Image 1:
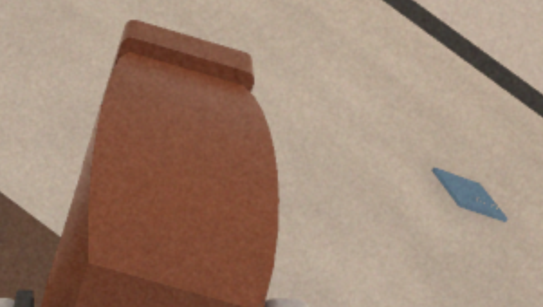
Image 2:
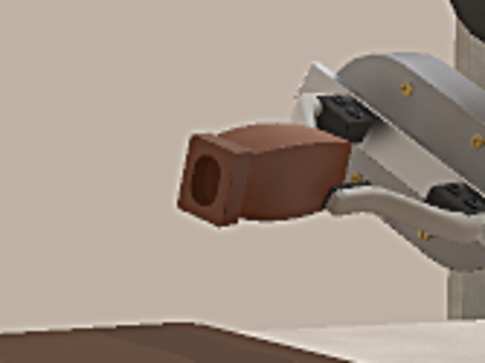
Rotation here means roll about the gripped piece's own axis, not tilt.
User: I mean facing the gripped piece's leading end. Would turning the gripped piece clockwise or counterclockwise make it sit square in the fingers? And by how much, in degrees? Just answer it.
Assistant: clockwise, 17°

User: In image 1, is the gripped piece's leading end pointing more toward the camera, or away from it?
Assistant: away

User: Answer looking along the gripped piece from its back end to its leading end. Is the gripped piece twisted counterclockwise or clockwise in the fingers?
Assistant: clockwise

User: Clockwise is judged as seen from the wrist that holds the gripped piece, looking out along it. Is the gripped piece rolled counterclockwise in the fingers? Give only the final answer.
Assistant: no

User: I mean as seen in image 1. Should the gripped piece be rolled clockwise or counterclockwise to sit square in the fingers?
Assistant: counterclockwise
